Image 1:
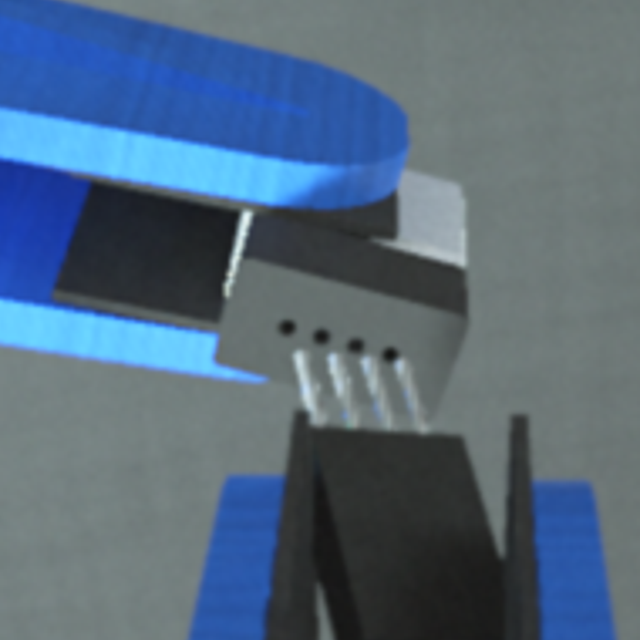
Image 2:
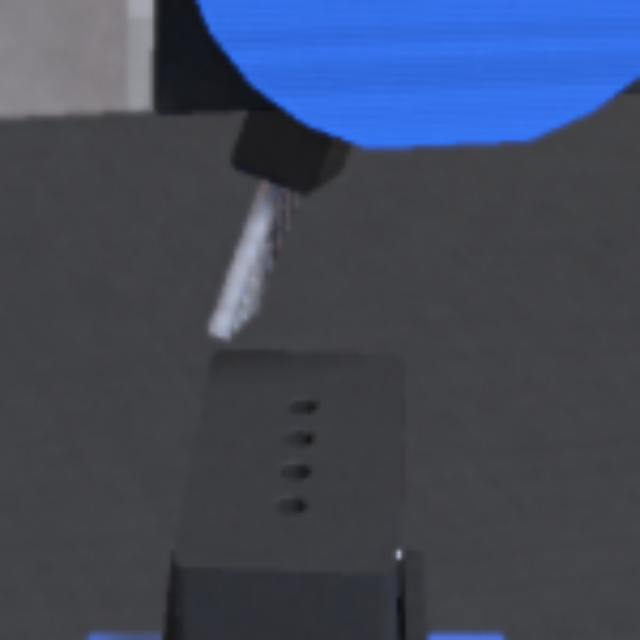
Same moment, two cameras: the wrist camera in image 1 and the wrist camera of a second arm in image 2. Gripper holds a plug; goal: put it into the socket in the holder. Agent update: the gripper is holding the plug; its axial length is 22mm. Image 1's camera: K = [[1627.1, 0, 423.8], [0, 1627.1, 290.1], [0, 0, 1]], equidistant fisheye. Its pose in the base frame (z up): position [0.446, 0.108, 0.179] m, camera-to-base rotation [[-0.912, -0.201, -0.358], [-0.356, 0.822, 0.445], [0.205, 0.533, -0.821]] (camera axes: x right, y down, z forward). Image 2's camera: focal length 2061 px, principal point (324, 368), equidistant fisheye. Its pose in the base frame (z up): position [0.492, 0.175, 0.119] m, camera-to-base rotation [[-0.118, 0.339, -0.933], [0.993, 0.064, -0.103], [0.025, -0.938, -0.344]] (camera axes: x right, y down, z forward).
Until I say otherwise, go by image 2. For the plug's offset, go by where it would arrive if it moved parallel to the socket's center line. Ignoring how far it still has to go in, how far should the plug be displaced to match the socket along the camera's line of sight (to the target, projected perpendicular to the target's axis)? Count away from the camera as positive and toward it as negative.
-0.7 mm

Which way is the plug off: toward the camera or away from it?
Away from the camera, 0.7 mm.

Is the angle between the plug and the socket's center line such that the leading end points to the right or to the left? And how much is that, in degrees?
21° left

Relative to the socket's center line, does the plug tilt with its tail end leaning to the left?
No

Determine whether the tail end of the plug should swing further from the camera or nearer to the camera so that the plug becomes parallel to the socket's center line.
Nearer

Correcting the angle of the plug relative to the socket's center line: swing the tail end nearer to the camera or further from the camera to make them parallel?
Nearer

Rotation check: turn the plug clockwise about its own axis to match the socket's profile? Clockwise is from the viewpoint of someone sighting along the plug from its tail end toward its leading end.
No

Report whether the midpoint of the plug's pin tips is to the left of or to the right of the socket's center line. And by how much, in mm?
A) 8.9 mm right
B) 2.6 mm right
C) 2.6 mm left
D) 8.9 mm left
C

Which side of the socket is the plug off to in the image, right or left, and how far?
Left, 2.6 mm

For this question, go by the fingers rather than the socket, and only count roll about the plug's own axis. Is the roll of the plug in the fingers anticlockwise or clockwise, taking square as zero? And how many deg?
27° clockwise
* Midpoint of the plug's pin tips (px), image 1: (353, 358)
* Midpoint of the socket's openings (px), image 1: (339, 341)
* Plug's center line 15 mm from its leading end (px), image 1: (406, 553)
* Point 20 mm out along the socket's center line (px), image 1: (326, 508)
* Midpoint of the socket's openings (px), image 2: (296, 452)
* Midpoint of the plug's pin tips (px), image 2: (233, 321)
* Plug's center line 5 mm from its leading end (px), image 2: (273, 211)
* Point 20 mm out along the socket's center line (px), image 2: (292, 30)
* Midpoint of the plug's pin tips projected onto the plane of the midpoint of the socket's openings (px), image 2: (236, 444)
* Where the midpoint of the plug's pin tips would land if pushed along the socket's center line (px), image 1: (356, 312)

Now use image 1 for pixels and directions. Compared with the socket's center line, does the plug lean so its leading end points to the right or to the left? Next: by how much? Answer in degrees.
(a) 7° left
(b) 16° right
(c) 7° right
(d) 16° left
d

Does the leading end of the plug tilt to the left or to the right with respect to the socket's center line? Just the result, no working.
Left

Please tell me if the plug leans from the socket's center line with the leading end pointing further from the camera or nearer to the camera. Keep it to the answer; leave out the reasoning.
Nearer
